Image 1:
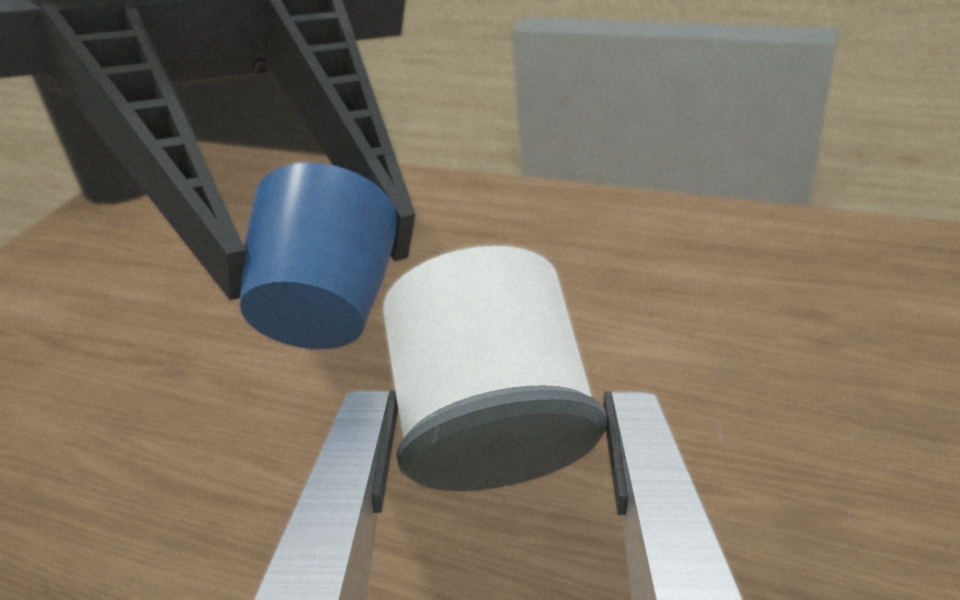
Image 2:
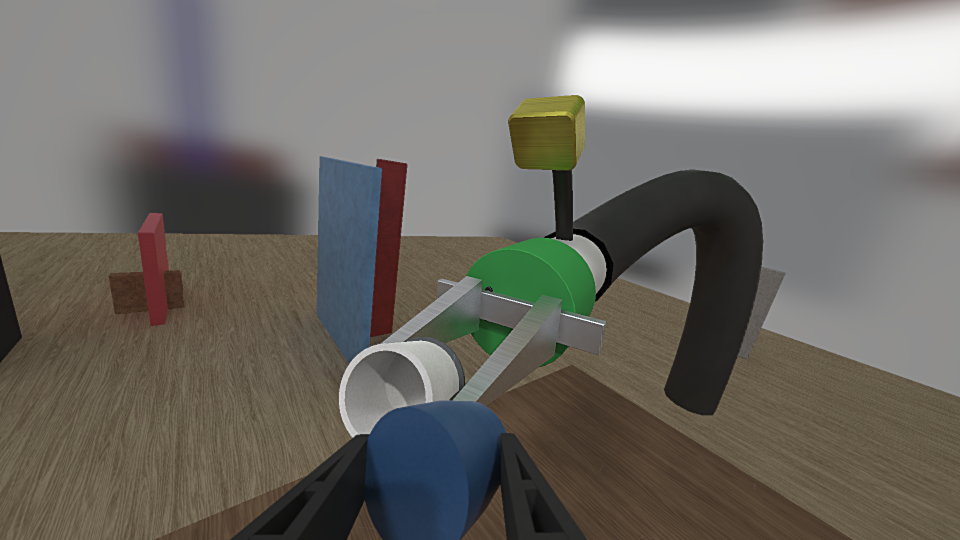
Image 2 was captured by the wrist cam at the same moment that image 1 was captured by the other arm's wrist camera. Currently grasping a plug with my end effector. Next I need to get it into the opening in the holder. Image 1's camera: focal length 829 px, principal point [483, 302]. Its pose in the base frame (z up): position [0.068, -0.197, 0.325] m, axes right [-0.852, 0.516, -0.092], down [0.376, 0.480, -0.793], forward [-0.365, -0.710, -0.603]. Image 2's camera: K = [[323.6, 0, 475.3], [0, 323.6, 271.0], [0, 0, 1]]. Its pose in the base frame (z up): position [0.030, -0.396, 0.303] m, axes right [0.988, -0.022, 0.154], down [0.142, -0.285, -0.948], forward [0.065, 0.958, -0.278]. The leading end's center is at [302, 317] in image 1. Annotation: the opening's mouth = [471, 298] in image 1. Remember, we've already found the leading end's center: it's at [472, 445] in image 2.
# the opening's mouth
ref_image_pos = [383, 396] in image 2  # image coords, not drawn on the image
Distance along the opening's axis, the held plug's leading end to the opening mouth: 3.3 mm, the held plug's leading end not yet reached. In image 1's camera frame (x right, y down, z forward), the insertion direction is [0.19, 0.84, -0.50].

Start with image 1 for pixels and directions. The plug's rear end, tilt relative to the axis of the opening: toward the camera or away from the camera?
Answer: Away

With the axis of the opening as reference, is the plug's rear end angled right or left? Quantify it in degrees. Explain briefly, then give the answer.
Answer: Leading end at [302, 317]
20 mm back along its center line: [321, 234]
If it were straight, that would be at [294, 232]
The difference has a component of 26.9 px right
At about 5.08 px/mm, that's 26.9 / 5.08 = 5.3 mm
Its rear end leans asin(5.3 / 20) = 15° that way, so its leading end points left
So: 15° right

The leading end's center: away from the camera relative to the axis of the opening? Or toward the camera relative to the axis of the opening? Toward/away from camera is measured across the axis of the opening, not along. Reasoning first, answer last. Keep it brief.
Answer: Image 1: leading end at [302, 317], opening at [471, 298]
Image 2: leading end at [472, 445], opening at [383, 396]
Let g be the gap along the axis, d the offset away from image 1's camera, and s the offset to the right in image 1
s ≈ -31.6 mm
In image 1 it looks 3.2 mm out along the axis: 0.86 g - 0.51 d - 0.06 s = 3.2
In image 2 it looks 20.6 mm across the axis (down is positive): 0.82 d - 0.57 s = 20.6
Solving: g = 3.4 mm, d = 3.2 mm
So: Away
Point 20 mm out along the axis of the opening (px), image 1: [452, 213]
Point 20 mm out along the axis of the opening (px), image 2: [342, 412]
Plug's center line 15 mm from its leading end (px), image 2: [439, 463]
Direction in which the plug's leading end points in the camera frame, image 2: [0.51, 0.16, 0.85]
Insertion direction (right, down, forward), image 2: [0.25, 0.17, 0.95]
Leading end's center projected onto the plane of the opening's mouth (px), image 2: [475, 441]
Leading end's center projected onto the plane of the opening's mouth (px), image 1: [303, 332]
